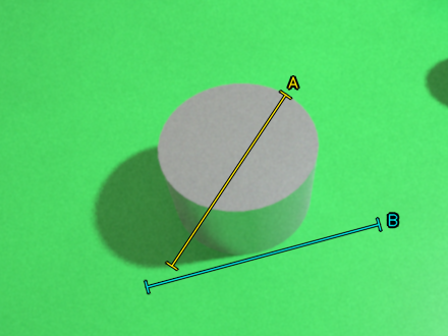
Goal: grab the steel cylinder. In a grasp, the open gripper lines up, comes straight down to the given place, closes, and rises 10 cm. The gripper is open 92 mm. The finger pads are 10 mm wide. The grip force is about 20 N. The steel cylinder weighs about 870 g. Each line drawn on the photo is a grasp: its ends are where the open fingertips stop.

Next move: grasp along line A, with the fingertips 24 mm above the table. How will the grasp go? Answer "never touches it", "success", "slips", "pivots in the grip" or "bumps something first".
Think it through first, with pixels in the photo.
Open fingertips: (171, 266) and (285, 94)
Way in: clear.
The fingers overlap it by 14 mm from their tips.
Width at the pads: 61 mm
Once gripped, the pads press on it head-on.
Weight: about 870 g
Center of mass: (240, 167), 1 mm horizontally from the middle of where it's gripped
The pads can hold that.
Answer: success
